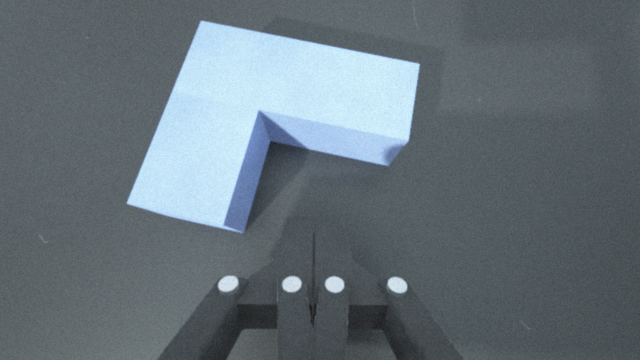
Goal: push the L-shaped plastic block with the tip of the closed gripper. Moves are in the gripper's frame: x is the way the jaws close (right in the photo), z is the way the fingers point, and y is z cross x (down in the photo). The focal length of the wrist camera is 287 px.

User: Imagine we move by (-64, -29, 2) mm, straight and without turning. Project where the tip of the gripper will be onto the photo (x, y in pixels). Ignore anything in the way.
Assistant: (96, 143)

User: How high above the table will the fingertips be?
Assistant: 25 mm

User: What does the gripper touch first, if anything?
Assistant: The L-shaped plastic block
